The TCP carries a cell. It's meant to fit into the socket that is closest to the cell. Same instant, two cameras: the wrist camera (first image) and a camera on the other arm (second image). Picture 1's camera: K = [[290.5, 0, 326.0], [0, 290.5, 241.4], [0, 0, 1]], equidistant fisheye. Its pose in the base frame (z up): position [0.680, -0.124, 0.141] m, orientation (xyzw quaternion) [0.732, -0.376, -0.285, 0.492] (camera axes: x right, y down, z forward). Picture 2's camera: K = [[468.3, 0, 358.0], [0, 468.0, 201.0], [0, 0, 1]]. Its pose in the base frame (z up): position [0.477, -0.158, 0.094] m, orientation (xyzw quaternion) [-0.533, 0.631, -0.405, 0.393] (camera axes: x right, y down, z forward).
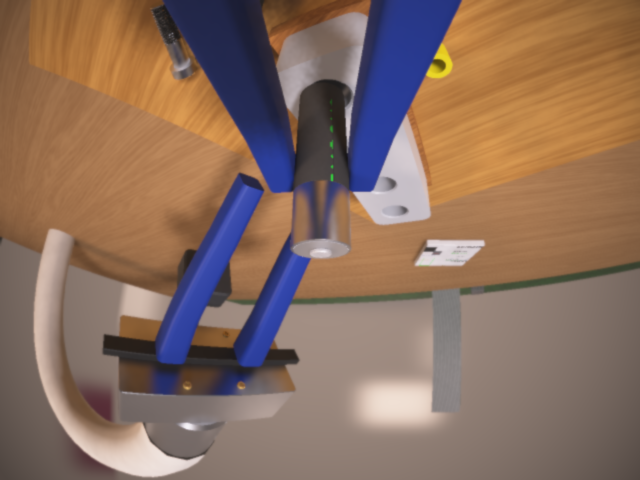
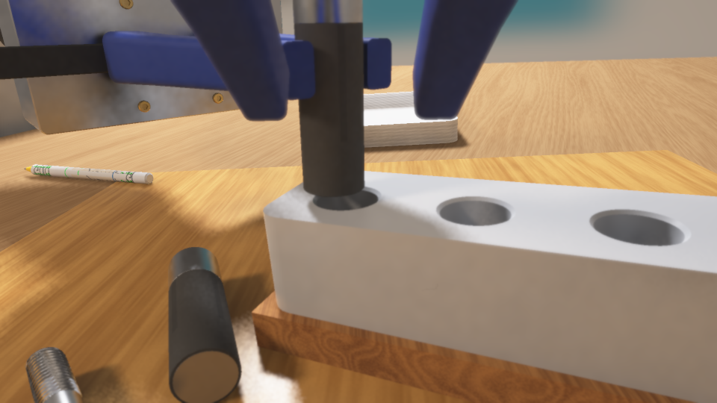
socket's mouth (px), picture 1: (329,97)
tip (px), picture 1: (322,98)
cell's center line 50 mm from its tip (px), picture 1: (321,205)
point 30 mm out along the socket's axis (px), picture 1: (325,151)
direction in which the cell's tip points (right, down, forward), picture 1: [0.00, -0.94, 0.34]
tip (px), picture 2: (334,187)
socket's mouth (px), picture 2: (347,197)
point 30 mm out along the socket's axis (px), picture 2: (339,96)
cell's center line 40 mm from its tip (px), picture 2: (329,47)
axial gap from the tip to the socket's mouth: 3.4 mm
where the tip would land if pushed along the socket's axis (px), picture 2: (335,198)
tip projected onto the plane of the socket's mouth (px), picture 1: (322,93)

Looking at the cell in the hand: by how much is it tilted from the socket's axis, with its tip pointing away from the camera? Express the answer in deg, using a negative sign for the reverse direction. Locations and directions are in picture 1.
-1

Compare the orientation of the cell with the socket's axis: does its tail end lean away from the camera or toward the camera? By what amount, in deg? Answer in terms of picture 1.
away, 1°

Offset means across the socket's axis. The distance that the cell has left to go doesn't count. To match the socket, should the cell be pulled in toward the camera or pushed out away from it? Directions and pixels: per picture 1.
Pushed out

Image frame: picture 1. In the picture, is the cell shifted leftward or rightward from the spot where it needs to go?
It's shifted leftward.

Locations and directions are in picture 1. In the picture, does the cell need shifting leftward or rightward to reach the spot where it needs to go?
It needs shifting rightward.
